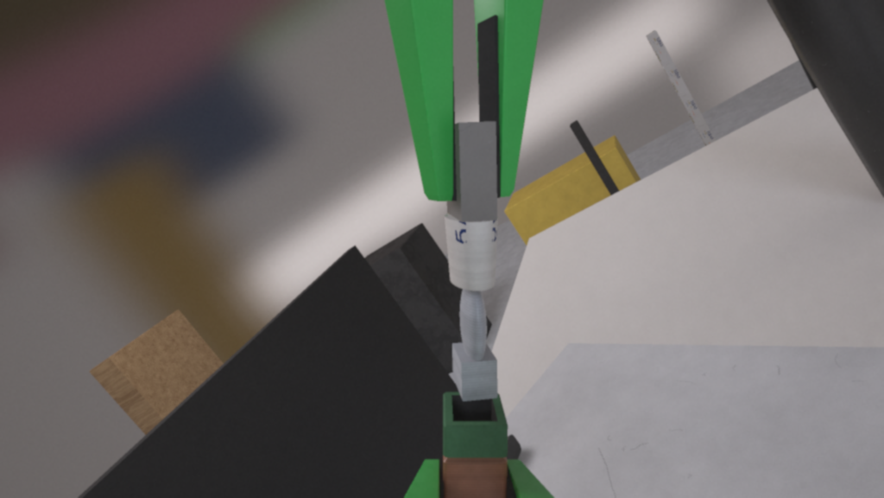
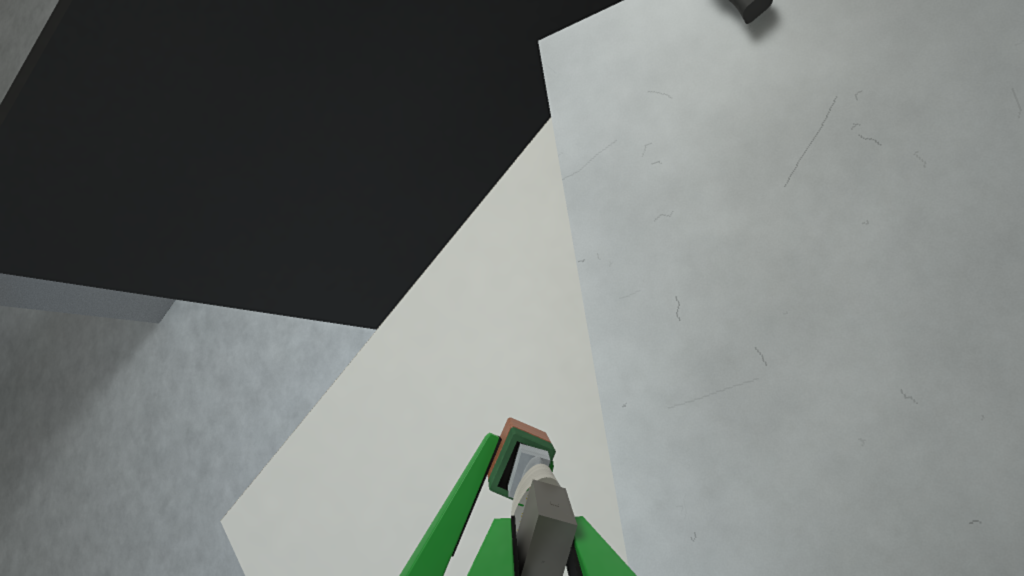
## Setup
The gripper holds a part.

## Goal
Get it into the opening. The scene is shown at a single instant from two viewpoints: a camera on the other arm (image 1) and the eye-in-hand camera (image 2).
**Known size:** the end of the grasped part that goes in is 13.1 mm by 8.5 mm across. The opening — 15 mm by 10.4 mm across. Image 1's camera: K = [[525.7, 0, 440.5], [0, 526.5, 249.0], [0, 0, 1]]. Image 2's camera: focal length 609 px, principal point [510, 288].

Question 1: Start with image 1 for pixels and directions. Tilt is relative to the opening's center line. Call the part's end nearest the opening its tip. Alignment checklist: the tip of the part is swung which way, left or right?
right

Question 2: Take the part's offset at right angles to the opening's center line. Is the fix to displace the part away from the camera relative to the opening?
No

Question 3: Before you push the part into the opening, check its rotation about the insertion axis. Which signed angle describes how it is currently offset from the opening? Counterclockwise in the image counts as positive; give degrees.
+7.9°

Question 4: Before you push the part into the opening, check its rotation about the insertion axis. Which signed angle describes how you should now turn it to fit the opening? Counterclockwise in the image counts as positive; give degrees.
-7.9°

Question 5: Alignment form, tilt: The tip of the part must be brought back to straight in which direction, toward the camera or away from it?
The tip must be brought back 2.5° toward the camera.

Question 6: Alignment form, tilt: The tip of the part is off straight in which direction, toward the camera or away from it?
The tip is off straight by 2.5° away from the camera.

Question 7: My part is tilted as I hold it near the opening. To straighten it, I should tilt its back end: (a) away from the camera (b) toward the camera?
a

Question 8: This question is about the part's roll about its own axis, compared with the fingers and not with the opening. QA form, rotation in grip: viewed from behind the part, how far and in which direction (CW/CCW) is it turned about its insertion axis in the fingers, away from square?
17.0° CW

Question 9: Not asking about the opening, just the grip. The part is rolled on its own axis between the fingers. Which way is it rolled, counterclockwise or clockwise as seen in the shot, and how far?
Clockwise, 17.0°

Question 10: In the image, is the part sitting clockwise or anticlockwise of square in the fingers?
clockwise
